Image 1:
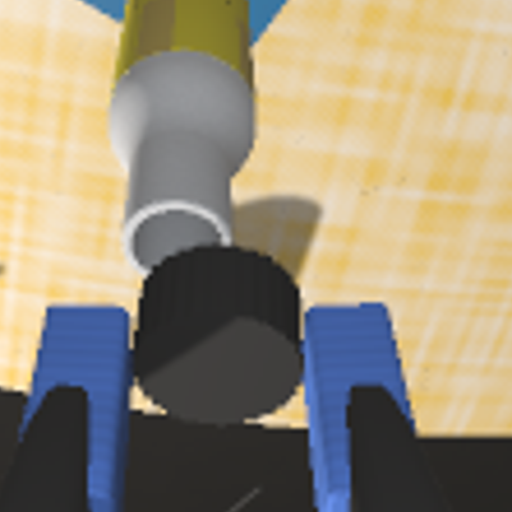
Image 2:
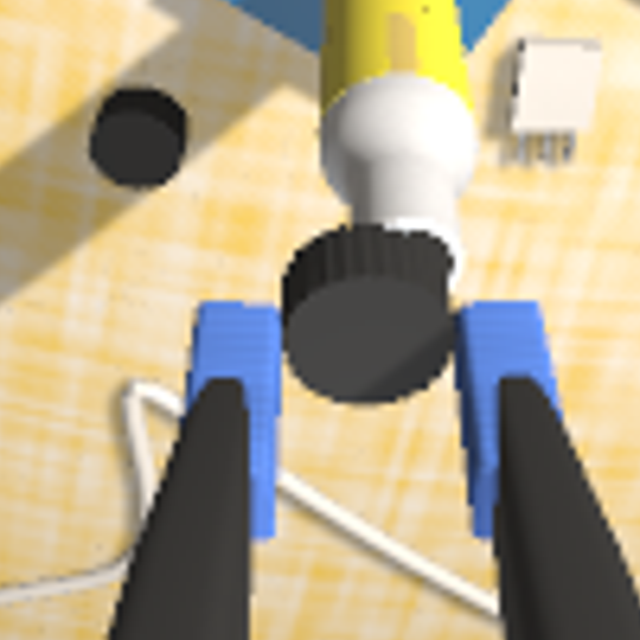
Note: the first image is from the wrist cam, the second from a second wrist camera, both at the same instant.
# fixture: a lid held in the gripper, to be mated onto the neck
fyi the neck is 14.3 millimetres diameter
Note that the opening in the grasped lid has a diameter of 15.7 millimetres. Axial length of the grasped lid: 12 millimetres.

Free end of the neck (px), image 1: (177, 245)
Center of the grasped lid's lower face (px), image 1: (220, 302)
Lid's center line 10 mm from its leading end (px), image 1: (217, 361)
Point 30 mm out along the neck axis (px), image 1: (171, 418)
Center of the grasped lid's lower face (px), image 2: (363, 288)
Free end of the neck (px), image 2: (406, 264)
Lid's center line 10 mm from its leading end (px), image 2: (368, 334)
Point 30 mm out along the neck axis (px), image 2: (417, 414)
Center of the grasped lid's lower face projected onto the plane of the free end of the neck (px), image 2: (362, 250)
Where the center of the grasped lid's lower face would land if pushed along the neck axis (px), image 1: (219, 259)
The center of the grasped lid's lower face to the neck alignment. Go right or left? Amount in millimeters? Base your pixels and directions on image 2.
5.2 mm right
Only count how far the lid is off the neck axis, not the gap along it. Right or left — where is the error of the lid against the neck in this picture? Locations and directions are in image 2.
Left
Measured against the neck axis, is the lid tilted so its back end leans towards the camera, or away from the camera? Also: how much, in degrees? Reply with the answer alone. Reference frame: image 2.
2° towards
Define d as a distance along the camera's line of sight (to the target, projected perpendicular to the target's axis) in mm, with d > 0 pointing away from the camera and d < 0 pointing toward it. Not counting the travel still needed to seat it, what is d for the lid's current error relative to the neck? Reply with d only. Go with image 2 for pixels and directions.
-2.5
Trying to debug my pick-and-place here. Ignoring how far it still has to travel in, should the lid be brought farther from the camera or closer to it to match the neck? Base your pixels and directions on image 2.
Farther
